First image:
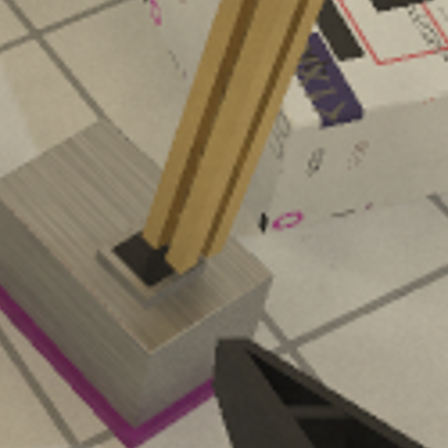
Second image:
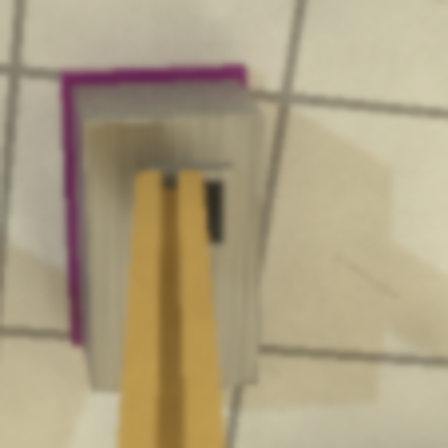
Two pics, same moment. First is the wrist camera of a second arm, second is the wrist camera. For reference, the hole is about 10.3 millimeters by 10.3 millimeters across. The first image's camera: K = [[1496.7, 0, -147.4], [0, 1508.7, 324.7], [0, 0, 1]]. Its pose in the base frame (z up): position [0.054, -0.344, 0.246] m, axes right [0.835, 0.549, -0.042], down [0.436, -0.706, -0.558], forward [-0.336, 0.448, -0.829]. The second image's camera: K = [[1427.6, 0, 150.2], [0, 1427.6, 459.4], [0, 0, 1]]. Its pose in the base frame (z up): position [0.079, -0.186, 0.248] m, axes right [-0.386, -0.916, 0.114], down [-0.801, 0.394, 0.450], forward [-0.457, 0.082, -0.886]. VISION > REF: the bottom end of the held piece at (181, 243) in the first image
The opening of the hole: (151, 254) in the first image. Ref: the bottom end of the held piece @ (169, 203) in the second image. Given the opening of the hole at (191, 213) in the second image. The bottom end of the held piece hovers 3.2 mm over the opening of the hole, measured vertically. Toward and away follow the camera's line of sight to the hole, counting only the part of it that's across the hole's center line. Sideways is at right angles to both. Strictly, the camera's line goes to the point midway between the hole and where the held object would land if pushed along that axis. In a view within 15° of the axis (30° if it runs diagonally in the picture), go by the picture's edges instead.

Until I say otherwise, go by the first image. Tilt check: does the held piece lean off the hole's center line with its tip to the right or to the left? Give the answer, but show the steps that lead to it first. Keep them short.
Tip at (181, 243)
30 mm back along its center line: (227, 118)
If it were straight, that would be at (208, 127)
The difference has a component of 17.3 px to the right
At about 6.5 px/mm, that's 17.3 / 6.5 = 2.7 mm
Its tail end leans asin(2.7 / 30) = 5° that way, so its tip points to the left
So: Left
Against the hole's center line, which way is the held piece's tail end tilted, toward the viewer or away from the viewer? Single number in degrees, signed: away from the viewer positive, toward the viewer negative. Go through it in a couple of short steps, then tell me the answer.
If it were straight, the held piece would be seen about 38° from end-on
It's seen about 43° from end-on
Its tail end leans 43 - 38 = 5° away from the viewer, so its tip points toward the viewer
So: +5
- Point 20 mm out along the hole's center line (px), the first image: (166, 181)
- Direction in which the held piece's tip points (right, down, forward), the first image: [-0.07, 0.61, 0.79]
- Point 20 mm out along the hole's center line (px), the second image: (210, 254)
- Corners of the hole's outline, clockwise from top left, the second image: (158, 182), (224, 179), (223, 243), (159, 246)
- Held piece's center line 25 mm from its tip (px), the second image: (169, 253)
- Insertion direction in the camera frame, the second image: [-0.11, -0.45, 0.89]
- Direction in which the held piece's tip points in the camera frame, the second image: [0.01, -0.44, 0.90]
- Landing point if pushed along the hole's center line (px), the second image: (166, 197)
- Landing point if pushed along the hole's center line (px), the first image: (179, 254)
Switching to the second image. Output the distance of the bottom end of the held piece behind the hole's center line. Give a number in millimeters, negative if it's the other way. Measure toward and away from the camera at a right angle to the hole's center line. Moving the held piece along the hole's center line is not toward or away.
-4.1
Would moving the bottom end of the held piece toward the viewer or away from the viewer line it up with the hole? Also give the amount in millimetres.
4.1 mm away
